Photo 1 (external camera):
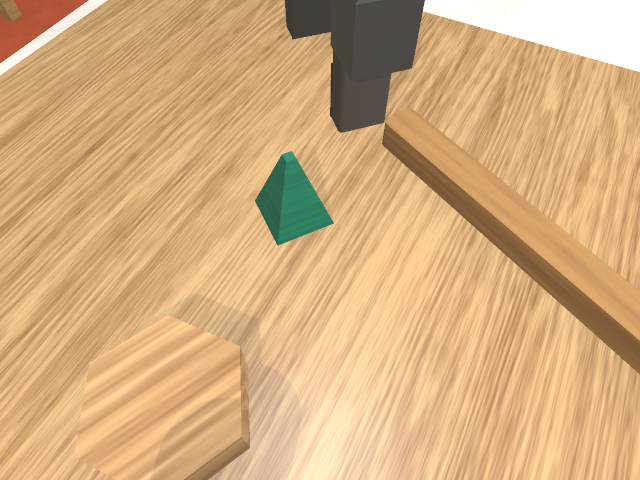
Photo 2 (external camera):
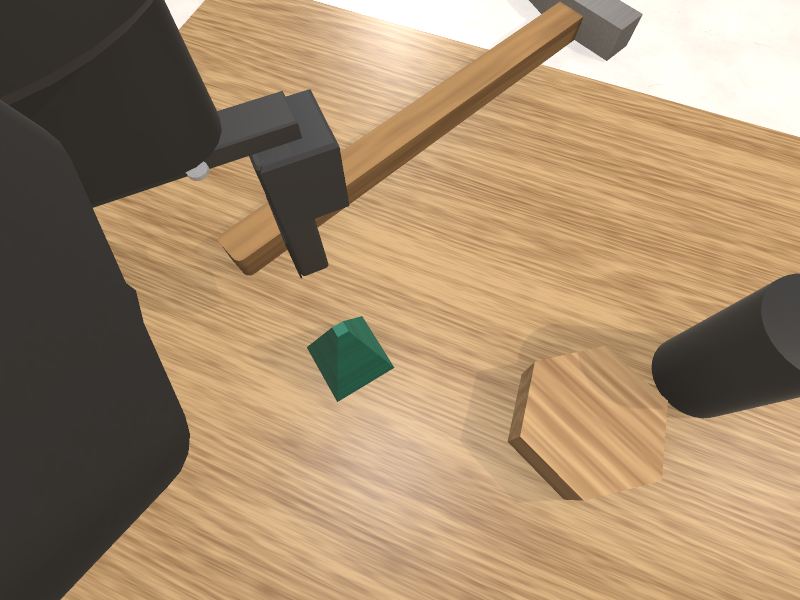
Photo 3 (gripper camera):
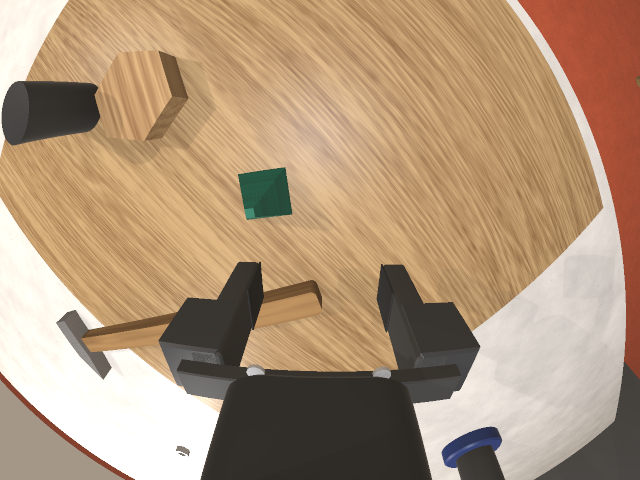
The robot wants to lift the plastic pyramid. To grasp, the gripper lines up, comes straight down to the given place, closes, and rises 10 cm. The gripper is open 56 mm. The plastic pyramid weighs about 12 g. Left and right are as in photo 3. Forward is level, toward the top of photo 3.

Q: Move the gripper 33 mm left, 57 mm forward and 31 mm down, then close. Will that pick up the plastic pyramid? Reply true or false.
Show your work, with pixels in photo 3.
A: Open fingertips: (207, 156) and (310, 154)
Their height above the table: 18 mm
Way in: clear.
Between the pads: nothing. They close 6 mm to the side of it.
Answer: false

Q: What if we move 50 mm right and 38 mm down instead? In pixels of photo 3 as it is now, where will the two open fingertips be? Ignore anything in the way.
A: (357, 248) and (444, 249)

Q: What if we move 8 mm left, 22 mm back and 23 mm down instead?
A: (260, 291) and (355, 293)

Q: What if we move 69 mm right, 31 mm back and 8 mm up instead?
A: (399, 339) and (489, 331)

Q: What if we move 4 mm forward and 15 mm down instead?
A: (267, 259) and (374, 260)
